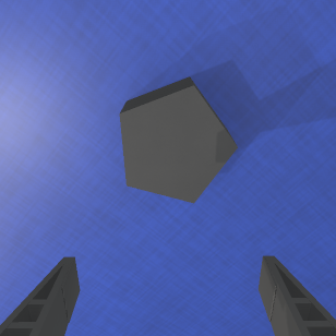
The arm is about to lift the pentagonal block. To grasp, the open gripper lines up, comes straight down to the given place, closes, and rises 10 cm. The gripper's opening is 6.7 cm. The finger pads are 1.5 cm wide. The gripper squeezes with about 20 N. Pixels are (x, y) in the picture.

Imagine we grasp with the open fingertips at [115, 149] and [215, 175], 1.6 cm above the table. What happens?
It's held firmly, and lifts cleanly.
